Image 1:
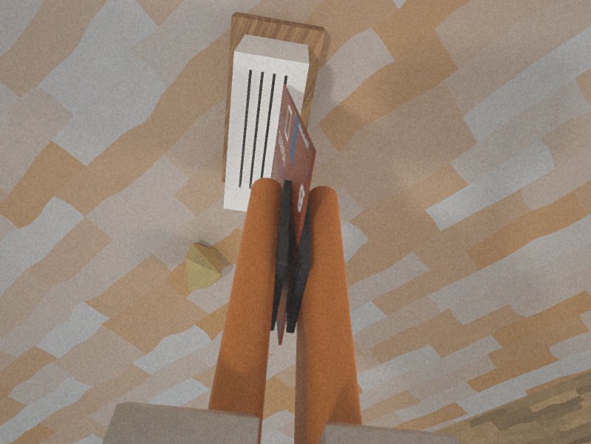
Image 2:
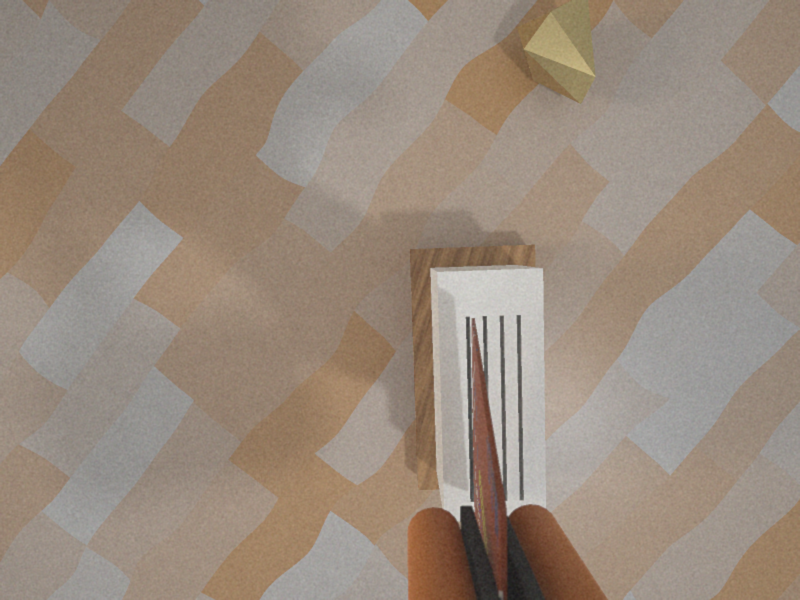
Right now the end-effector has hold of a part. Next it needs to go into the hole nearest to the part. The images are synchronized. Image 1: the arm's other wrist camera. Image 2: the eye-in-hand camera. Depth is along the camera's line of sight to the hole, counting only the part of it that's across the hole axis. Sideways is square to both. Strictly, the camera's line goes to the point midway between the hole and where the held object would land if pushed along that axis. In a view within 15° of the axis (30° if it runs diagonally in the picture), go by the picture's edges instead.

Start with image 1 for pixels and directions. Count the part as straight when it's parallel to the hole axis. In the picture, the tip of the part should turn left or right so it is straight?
right
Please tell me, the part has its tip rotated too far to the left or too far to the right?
Too far to the left.
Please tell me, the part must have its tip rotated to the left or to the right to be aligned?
To the right.
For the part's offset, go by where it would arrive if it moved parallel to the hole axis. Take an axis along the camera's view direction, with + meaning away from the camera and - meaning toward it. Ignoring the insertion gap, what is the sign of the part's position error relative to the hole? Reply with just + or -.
+
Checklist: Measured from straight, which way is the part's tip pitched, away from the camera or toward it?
The tip is pitched 7° away from the camera.
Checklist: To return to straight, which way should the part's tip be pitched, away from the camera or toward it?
The tip should be pitched 7° toward the camera.
